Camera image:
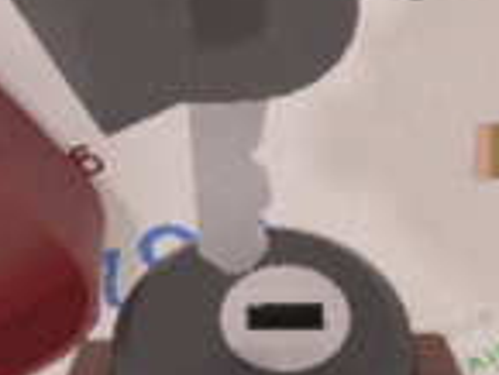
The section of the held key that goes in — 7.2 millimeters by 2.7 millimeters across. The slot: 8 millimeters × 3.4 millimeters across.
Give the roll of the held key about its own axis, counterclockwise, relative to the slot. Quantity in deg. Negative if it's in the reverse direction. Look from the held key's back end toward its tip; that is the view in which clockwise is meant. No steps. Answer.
4
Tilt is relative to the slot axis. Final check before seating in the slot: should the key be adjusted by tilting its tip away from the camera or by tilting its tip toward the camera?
It should be adjusted by tilting its tip 7° away from the camera.
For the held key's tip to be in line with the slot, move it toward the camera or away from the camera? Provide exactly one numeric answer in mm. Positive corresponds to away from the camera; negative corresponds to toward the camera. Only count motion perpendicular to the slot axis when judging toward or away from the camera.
-0.2
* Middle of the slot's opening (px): [285, 316]
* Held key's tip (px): [237, 263]
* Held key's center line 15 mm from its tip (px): [232, 141]
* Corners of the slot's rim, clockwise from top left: [246, 304], [323, 302], [324, 329], [246, 331]
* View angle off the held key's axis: 45 degrees
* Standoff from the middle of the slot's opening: 8.8 mm
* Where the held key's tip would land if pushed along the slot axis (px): [239, 316]
